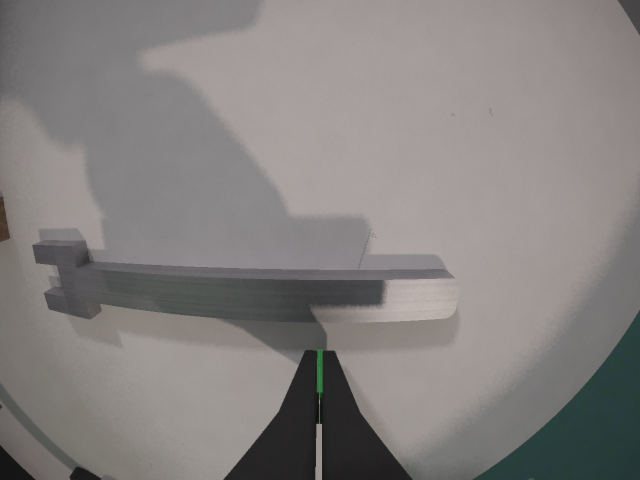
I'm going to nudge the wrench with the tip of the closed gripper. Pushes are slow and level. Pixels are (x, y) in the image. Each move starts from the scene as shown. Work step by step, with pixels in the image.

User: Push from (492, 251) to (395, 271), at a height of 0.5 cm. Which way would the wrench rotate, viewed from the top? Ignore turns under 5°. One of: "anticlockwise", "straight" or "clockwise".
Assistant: Center of mass: (174, 289)
Looking along the push, its line passes 0.5 cm left of the center of mass.
The fingertip meets that side 80° from head-on, so it slides along it, and the force ends up near the center of mass.
Answer: straight

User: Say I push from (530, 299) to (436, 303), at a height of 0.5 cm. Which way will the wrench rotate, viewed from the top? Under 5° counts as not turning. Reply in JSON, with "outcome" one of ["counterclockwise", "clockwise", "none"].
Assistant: Center of mass: (174, 289)
The line of the push goes through the center of mass.
That leaves almost no lever to turn it.
Answer: {"outcome": "none"}

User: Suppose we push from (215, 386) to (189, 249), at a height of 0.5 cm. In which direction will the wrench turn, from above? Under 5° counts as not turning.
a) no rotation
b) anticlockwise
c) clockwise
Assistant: Center of mass: (174, 289)
Looking along the push, its line passes 0.9 cm right of the center of mass.
Pushing on the right turns it counterclockwise.
Answer: b

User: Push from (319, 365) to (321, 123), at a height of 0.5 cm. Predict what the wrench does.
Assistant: Center of mass: (174, 289)
Looking along the push, its line passes 5.5 cm right of the center of mass.
Pushing on the right turns it counterclockwise.
Answer: It slides, and turns counterclockwise by about 35° (seen from above).

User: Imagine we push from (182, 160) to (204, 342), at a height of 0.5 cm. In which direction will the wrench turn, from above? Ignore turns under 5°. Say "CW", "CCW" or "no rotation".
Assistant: Center of mass: (174, 289)
Looking along the push, its line passes 0.9 cm left of the center of mass.
Pushing on the left turns it clockwise.
Answer: CW

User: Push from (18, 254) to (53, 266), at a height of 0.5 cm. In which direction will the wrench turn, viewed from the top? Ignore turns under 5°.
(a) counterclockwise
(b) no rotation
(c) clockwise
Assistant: Center of mass: (174, 289)
Looking along the push, its line passes 0.4 cm right of the center of mass.
That leaves almost no lever to turn it.
Answer: b
